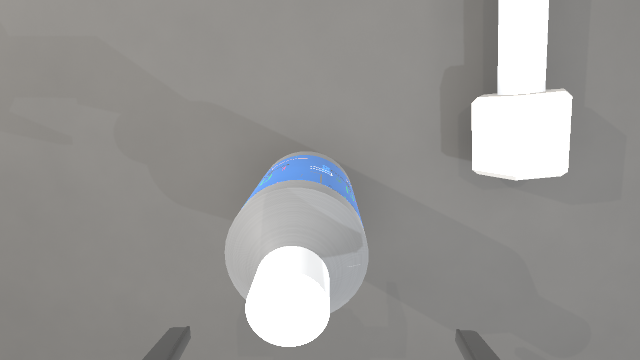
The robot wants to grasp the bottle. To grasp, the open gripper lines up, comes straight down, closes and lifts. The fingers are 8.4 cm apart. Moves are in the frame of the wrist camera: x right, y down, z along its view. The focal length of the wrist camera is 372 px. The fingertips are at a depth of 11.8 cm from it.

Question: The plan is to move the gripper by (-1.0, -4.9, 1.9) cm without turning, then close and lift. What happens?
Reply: The fingers miss it, and close on air.
